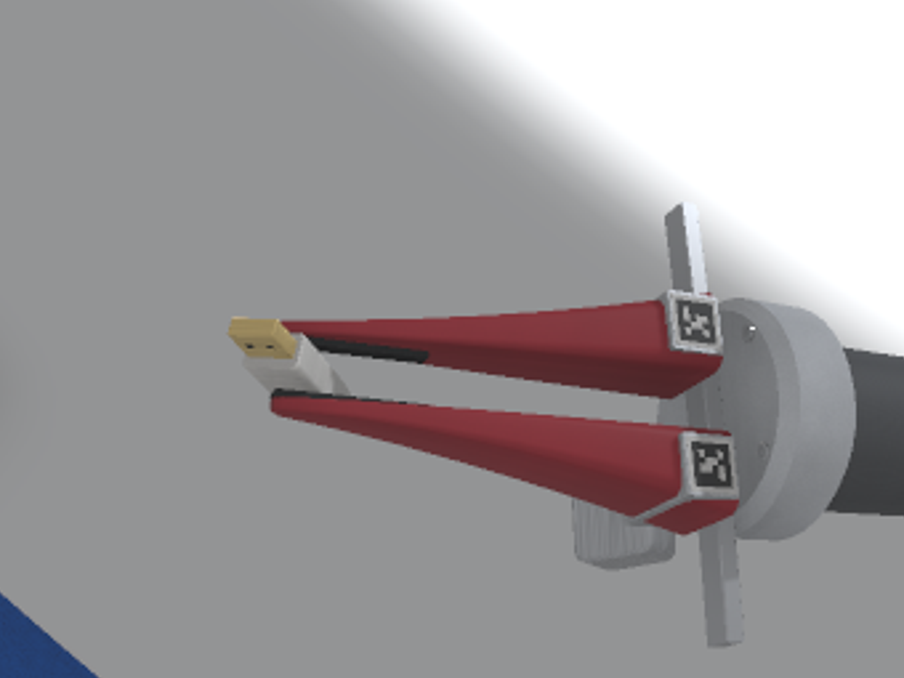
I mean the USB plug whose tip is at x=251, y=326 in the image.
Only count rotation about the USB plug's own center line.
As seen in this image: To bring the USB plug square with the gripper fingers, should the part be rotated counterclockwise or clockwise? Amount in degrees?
counterclockwise, 11°

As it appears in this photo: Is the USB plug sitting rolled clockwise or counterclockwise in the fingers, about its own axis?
clockwise
